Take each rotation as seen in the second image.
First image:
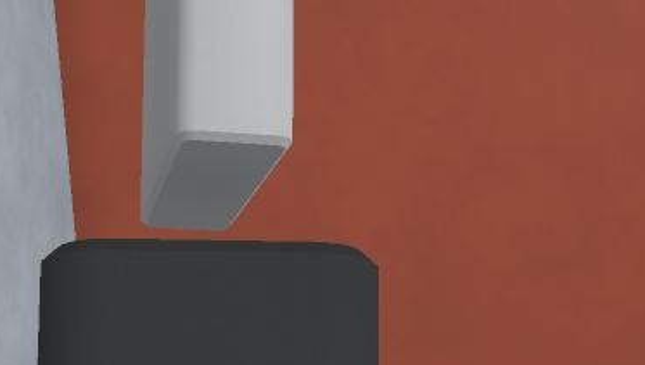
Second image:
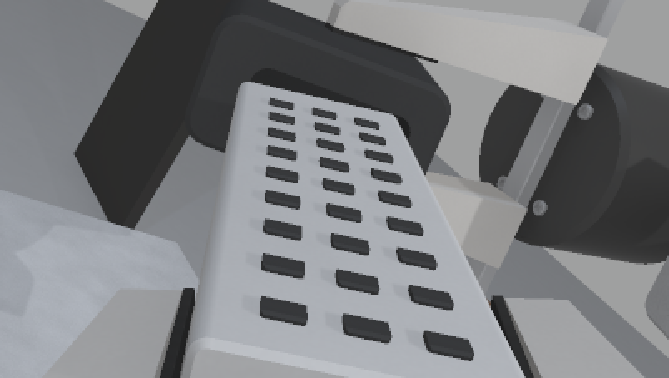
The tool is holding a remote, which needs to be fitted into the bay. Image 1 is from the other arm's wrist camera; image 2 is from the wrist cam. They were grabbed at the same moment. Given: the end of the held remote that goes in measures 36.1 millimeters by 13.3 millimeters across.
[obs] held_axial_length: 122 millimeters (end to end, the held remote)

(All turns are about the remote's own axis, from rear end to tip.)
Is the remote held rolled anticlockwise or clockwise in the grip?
Clockwise

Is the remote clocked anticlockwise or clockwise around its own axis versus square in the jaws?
Clockwise

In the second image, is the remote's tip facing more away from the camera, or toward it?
Away
